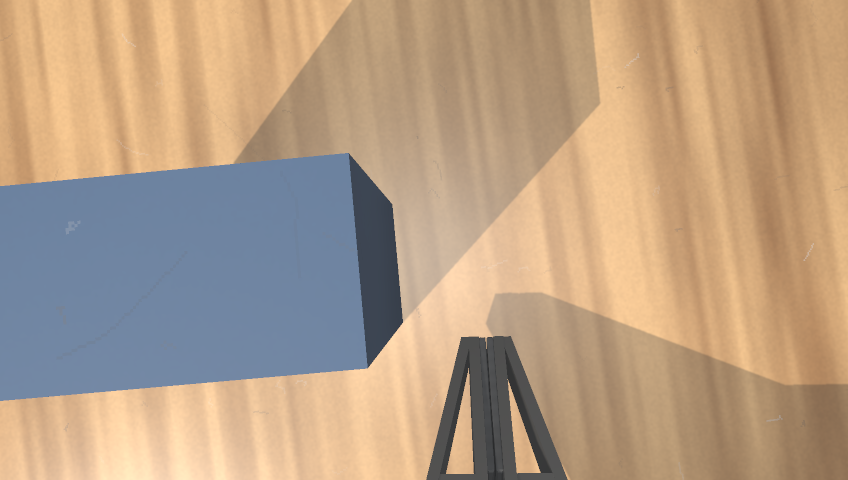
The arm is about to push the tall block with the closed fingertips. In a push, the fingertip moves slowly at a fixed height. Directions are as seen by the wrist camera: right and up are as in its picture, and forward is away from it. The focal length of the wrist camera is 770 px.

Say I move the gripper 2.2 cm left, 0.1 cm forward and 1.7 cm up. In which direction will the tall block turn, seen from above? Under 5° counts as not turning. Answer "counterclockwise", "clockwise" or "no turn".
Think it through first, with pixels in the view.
The push goes from (485, 346) to (359, 247).
In the view, it goes mostly left.
The center of mass is at (252, 274). Projected to the push's height, it's at (283, 273).
The push's line passes above the center of mass.
Pushing left, above the center of mass, turns it counterclockwise.
Answer: counterclockwise

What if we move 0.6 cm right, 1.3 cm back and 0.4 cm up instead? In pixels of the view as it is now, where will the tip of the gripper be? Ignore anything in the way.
(529, 334)

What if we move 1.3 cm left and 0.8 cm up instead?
(412, 299)

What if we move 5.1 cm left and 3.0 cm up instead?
(195, 174)
